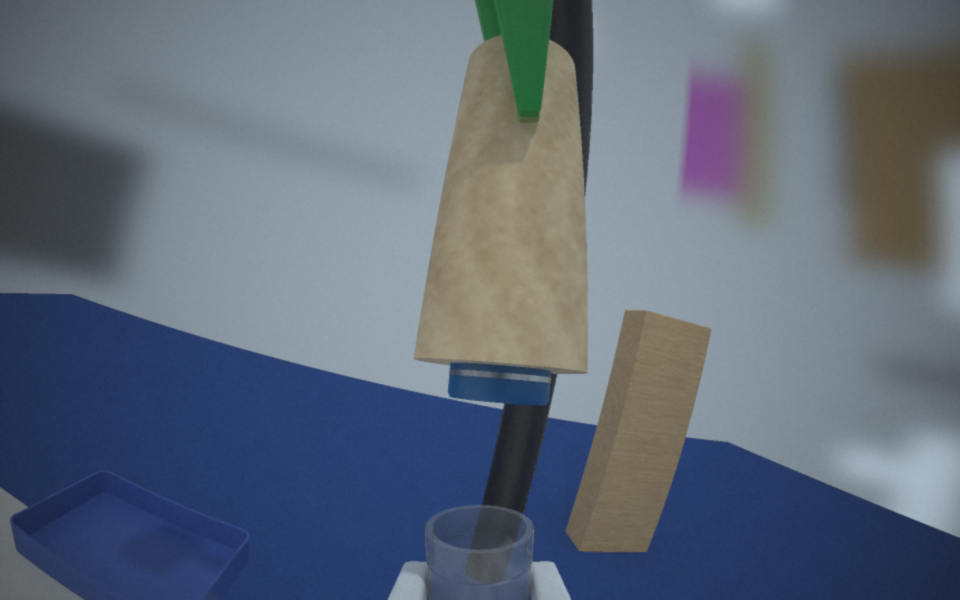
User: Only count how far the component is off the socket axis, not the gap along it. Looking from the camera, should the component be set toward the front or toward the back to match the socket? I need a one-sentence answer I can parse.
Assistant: It should be set toward the back.
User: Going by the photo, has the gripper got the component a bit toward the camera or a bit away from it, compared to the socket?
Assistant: A bit toward the camera, 5.0 mm.
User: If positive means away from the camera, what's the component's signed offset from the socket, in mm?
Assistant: -5.0 mm
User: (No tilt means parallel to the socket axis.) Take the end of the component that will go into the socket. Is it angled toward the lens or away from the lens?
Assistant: Toward the lens
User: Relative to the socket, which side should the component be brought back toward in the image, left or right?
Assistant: Left
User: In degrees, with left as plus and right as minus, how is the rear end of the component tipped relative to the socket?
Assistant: -5°
